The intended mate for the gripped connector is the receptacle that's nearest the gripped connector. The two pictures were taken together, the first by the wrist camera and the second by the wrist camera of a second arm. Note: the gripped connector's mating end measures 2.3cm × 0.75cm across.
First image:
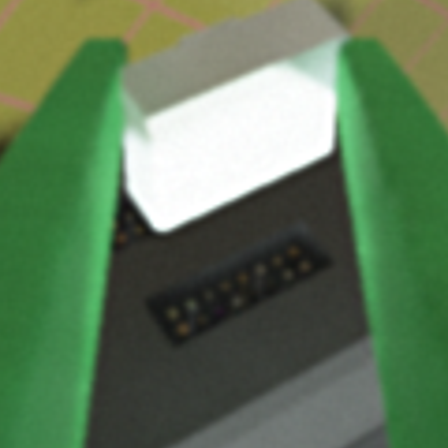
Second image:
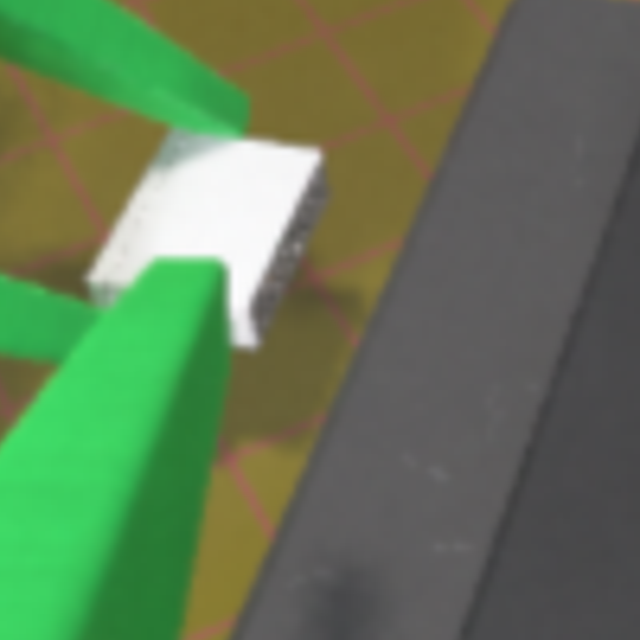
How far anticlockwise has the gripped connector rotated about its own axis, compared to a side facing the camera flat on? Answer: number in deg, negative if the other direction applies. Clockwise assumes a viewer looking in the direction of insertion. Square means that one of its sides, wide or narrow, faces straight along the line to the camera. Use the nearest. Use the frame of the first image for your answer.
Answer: 32

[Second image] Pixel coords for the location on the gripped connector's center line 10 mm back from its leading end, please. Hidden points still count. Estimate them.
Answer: x=205, y=233

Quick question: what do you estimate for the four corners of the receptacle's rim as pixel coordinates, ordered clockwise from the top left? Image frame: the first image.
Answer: x=141, y=300, x=301, y=220, x=336, y=263, x=173, y=349

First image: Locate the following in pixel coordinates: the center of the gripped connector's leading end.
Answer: x=231, y=168

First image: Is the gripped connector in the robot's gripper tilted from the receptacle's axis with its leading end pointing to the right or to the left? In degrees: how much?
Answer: 1 degree right

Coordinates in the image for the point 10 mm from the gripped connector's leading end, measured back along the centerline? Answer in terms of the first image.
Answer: x=231, y=105

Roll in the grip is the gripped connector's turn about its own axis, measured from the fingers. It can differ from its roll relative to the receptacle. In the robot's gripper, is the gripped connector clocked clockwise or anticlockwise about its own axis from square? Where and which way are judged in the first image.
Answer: anticlockwise

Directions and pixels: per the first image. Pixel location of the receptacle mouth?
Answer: x=240, y=282

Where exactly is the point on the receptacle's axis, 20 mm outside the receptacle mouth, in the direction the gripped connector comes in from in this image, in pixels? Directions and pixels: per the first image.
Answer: x=246, y=173

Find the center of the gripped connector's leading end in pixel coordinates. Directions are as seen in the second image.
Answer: x=290, y=248

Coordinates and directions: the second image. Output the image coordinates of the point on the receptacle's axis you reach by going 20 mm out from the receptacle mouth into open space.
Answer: x=268, y=225

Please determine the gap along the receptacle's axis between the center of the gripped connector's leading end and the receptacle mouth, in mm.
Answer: 17.8

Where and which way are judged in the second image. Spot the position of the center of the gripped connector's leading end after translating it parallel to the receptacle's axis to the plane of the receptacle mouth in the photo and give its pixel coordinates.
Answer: x=447, y=279

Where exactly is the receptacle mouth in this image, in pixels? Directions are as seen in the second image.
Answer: x=445, y=260

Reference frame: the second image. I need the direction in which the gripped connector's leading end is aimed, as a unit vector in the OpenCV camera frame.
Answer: [0.95, 0.14, -0.28]

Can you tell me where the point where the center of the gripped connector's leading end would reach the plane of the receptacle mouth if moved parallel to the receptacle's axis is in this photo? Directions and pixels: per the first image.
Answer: x=227, y=264

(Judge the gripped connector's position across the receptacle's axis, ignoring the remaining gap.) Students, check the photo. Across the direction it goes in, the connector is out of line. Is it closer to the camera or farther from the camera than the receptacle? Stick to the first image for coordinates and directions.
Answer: Farther

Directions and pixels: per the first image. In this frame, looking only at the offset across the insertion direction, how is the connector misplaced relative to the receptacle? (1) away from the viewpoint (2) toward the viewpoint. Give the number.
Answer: 1
